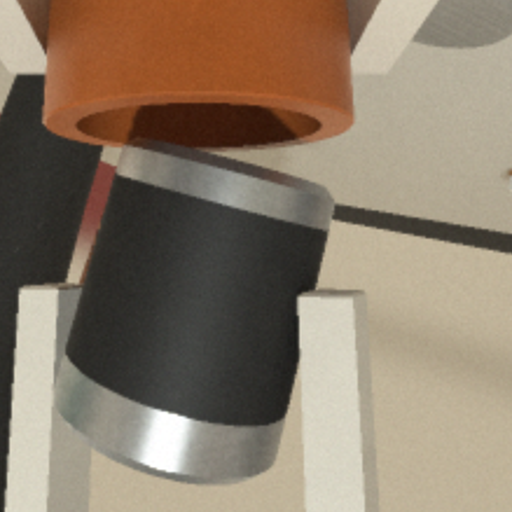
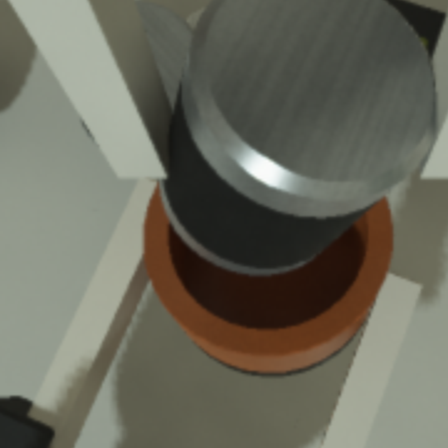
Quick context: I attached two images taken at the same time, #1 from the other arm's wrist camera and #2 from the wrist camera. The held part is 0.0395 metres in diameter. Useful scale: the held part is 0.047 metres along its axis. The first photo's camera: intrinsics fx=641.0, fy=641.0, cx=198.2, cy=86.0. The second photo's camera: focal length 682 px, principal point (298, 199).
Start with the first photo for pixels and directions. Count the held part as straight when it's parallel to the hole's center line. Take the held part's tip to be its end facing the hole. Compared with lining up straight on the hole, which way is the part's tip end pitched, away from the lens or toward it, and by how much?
Toward the lens, 5°

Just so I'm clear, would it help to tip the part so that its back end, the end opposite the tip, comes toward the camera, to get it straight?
Yes

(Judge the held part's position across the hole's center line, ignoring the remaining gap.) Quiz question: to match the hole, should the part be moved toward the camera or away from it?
Toward it

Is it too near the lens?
No

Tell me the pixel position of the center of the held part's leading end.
(230, 163)

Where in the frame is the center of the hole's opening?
(198, 129)

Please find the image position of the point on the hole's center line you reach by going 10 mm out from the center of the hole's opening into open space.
(198, 187)

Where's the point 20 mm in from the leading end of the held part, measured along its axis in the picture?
(202, 272)

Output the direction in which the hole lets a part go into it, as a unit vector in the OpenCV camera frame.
[0.00, -0.97, 0.25]

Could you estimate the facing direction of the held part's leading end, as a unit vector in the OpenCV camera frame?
[0.26, -0.96, 0.14]

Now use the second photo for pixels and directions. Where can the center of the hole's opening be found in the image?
(268, 229)

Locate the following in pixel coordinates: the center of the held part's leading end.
(253, 185)

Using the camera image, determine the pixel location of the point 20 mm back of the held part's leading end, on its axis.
(277, 146)

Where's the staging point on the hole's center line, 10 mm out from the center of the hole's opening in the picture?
(266, 213)

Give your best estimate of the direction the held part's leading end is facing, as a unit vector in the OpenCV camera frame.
[-0.28, 0.34, 0.90]

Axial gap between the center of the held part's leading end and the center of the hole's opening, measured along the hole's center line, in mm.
5.0 mm

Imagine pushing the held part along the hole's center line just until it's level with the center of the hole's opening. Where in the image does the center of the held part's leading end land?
(255, 194)

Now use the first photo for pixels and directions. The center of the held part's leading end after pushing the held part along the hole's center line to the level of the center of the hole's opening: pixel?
(230, 135)

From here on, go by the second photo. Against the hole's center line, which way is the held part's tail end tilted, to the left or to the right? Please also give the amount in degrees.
Right, 16°

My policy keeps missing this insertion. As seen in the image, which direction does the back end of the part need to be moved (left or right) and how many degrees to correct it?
Left, 16 degrees

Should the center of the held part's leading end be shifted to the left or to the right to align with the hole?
Right
